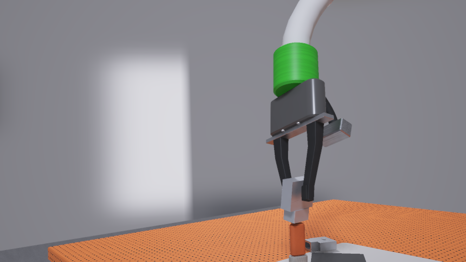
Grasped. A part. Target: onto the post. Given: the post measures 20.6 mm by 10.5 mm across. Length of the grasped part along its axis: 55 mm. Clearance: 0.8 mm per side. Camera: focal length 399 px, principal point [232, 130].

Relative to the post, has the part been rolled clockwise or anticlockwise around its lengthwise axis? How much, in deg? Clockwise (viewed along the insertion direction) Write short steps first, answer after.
Across its lower end, its midline runs from [290, 217] to [301, 221]
Matched to the post, that would run from [292, 217] to [299, 222]
So it's rolled about 23° anticlockwise
Final answer: anticlockwise, 23°
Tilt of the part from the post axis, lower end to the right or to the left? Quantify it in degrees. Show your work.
Lower end at [295, 219]
50 mm back along its center line: [298, 182]
If it were straight, that would be at [294, 181]
The difference has a component of 4.2 px to the right
At about 0.77 px/mm, that's 4.2 / 0.77 = 5.5 mm
Its rear end leans asin(5.5 / 50) = 6° that way, so its lower end points to the left
Final answer: left, 6°
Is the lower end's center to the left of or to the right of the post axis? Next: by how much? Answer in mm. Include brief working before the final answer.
Lower end at [295, 219], post at [296, 223]
Gap along the axis ≈ 4.4 mm
Pushed straight on, it lands at [295, 222]
Its miss has a component of 1.0 px to the left
Scale that way ≈ 0.77 px/mm
Offset = 1.0 / 0.77 = 1.3 mm
Final answer: left, 1.3 mm
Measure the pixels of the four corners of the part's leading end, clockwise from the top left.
[282, 219], [297, 215], [308, 219], [294, 223]
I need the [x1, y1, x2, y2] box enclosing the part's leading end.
[282, 215, 308, 223]
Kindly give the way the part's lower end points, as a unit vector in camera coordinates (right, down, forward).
[-0.06, 0.99, 0.11]
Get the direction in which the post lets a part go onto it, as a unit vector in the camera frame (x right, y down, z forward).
[0.03, 1.00, -0.04]
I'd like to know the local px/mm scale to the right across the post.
0.8
